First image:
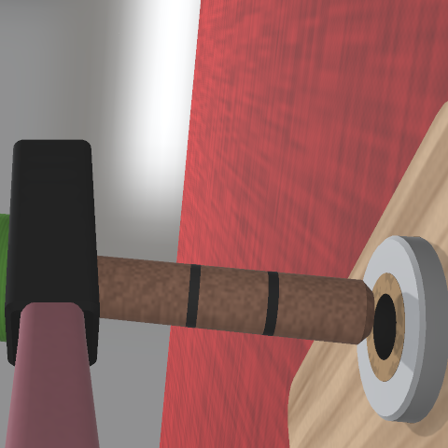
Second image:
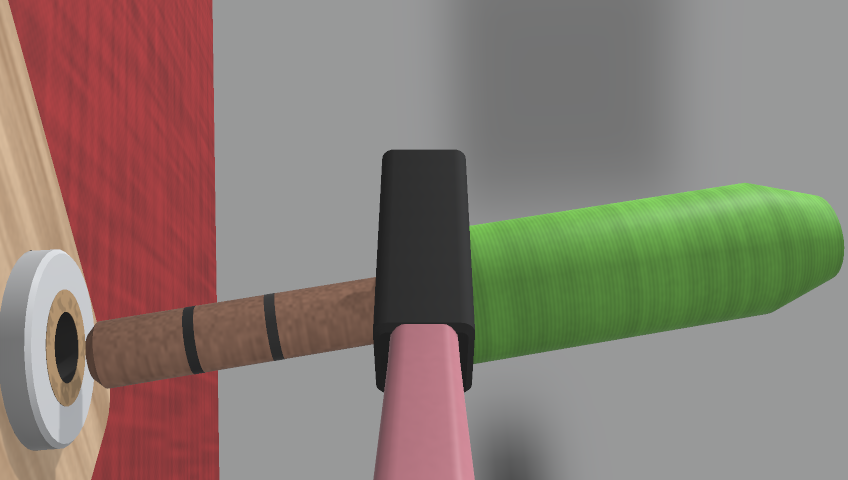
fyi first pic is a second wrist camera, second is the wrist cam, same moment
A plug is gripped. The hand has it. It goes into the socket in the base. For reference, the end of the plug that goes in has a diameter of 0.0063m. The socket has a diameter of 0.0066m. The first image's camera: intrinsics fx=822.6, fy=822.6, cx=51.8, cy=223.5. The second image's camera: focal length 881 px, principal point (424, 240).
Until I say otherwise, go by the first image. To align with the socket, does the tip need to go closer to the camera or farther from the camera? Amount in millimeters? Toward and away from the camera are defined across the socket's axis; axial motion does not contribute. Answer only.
1.2 mm farther
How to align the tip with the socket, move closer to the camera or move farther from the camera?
farther
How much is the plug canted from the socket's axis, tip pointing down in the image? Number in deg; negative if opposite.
1.4
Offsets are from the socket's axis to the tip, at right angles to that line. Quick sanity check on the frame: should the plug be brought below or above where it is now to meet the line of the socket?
Below
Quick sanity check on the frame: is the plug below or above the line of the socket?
Above
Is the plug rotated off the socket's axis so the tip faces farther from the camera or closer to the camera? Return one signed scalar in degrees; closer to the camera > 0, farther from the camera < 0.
5.7
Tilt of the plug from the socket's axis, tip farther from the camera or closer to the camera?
closer
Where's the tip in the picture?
(369, 313)
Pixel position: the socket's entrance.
(384, 326)
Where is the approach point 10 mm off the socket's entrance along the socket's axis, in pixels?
(282, 318)
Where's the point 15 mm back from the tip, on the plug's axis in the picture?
(213, 297)
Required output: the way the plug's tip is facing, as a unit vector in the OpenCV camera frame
[0.98, 0.09, -0.16]
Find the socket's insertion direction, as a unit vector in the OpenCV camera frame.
[1.00, 0.07, -0.06]
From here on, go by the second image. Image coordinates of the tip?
(93, 356)
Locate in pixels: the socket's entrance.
(66, 347)
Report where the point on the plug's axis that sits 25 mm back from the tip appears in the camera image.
(358, 313)
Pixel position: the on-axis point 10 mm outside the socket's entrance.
(177, 340)
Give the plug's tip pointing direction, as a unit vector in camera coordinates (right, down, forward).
[-0.98, 0.15, -0.09]
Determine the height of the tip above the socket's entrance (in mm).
1.9
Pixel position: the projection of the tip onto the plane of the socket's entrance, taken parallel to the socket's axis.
(71, 357)
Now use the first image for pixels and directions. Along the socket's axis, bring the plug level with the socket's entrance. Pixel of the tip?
(389, 314)
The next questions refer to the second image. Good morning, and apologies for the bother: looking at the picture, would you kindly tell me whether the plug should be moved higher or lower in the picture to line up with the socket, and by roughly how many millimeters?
Higher, by 1.0 mm
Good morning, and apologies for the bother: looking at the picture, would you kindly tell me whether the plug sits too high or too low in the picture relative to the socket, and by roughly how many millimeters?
Too low, by 1.0 mm
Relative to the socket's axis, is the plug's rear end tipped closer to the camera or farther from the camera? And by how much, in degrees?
0.4° farther
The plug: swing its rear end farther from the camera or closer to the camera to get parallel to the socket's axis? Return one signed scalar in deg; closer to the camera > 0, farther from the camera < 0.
0.4
